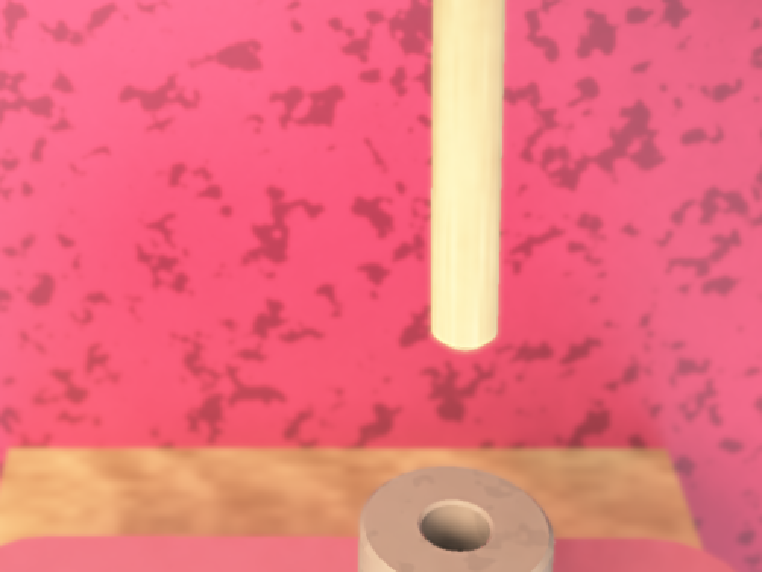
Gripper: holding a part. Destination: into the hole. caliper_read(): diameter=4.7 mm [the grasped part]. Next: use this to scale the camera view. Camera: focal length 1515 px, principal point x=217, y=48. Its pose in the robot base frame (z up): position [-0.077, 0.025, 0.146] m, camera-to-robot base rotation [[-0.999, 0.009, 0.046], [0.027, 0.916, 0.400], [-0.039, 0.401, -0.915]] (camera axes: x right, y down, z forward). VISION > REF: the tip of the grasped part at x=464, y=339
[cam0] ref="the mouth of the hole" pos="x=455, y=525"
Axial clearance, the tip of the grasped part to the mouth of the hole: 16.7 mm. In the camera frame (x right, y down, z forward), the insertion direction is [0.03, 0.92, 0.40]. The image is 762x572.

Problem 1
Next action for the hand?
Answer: It's lined up and straight, so slide it straight in.
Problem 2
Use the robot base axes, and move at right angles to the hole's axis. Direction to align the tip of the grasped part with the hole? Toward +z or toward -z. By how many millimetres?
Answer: +z, 0.2 mm
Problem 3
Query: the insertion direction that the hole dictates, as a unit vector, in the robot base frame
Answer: [0.00, 1.00, 0.00]
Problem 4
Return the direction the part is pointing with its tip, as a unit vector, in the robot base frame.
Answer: [-0.02, 1.00, 0.04]
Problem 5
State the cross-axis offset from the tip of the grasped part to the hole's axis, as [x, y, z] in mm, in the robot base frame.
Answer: [0.0, 0.0, 0.2]
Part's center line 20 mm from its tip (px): x=467, y=80
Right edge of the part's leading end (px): x=485, y=340
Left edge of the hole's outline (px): x=421, y=522
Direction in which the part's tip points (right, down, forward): [0.05, 0.93, 0.36]
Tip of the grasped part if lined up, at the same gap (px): x=464, y=340
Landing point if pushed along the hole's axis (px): x=455, y=523
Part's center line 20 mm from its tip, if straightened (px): x=475, y=84
